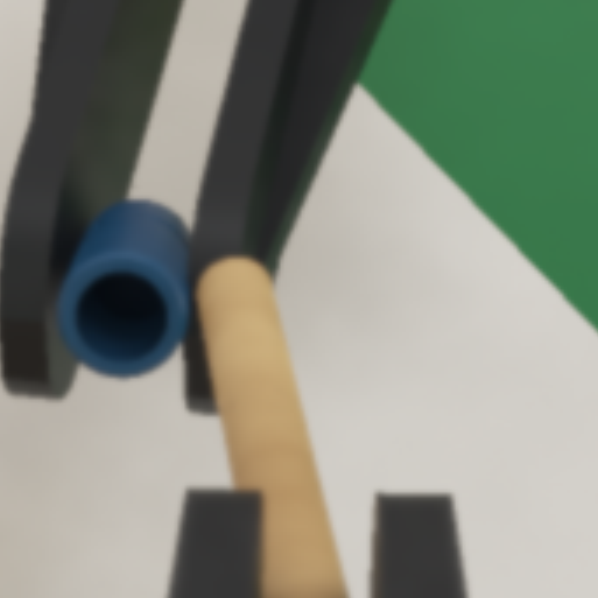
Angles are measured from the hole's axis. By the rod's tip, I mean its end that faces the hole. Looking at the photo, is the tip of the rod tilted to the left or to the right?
To the left.
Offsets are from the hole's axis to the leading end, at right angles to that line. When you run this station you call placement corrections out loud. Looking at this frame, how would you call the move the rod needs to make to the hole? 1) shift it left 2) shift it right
1
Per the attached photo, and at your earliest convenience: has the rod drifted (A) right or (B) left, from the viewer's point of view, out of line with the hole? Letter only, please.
A
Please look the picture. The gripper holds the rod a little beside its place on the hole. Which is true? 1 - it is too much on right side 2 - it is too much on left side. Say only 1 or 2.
1
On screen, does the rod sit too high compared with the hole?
Yes
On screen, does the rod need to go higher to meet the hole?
No
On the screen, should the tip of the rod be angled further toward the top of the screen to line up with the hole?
No
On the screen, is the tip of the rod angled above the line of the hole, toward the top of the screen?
Yes
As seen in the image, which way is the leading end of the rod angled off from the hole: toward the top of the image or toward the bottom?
top
